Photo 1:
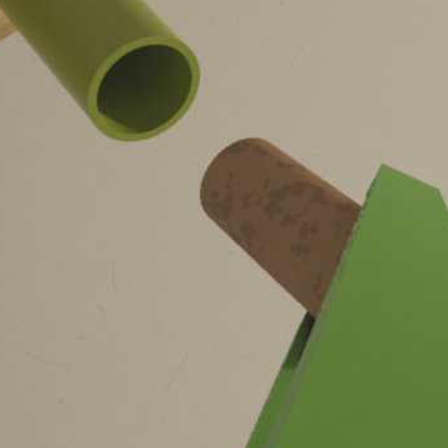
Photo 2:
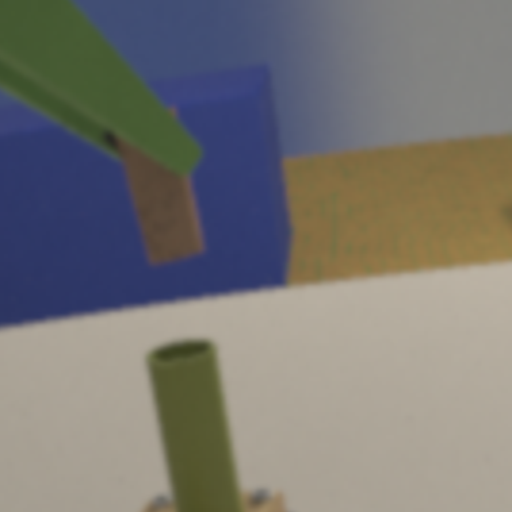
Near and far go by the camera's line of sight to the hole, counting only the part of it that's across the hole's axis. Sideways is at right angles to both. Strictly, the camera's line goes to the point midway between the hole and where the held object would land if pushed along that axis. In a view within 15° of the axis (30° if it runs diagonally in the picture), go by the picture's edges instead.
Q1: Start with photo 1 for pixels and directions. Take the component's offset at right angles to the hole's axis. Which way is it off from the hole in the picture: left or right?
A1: Right
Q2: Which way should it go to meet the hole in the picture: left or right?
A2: Left
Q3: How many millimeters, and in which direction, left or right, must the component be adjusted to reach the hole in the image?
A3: 1.6 mm, left
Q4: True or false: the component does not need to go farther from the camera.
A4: True
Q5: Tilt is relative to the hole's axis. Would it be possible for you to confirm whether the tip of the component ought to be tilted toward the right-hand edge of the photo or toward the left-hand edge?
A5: It ought to be tilted toward the right-hand edge.
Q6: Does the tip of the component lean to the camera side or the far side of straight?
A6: It leans to the far side, by 5°.
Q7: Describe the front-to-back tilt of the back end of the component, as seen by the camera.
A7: Leaning toward the camera
